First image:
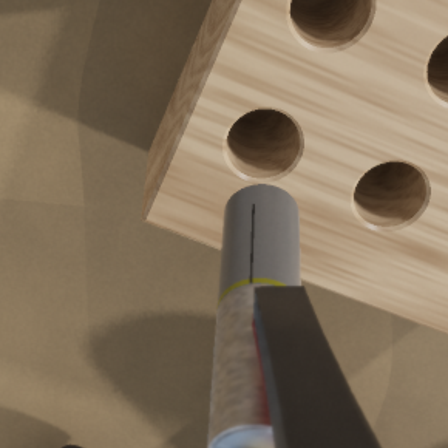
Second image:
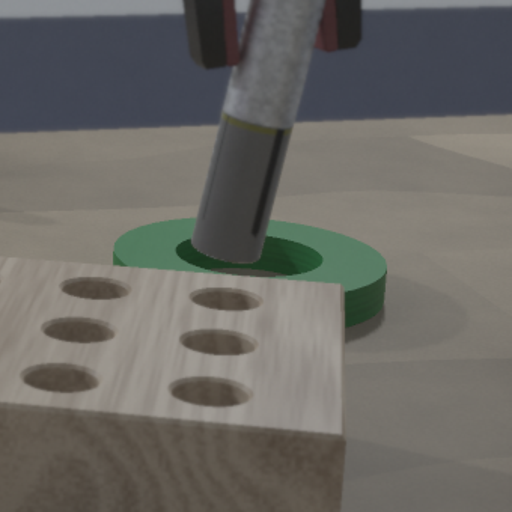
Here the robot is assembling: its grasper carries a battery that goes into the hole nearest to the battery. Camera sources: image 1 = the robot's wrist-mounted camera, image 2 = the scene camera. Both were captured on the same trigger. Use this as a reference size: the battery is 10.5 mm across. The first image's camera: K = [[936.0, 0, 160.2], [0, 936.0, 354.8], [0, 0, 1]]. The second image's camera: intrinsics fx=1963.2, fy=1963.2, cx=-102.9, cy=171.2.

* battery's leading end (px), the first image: [261, 213]
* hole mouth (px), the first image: [263, 145]
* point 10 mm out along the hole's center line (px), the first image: [266, 172]
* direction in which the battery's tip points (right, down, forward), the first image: [0.09, -0.70, 0.70]
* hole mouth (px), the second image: [210, 391]
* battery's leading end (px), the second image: [224, 251]
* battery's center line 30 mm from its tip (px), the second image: [272, 59]
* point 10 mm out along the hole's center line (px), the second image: [214, 329]
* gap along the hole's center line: 23 mm
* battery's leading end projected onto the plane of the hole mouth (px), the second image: [215, 394]
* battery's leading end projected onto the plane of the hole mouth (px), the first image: [254, 147]
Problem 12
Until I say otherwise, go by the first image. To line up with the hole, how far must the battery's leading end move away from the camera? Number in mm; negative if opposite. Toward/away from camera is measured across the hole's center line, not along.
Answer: 0
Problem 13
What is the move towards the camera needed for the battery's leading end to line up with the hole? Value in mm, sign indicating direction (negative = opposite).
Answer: 0
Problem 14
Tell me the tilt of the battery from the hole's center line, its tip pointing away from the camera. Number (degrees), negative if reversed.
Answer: -9
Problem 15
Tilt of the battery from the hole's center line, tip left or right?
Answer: right
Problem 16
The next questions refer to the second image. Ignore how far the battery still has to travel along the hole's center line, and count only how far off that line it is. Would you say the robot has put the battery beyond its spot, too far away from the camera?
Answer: No
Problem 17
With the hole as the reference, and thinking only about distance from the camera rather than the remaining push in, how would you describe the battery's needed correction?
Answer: Further from the camera
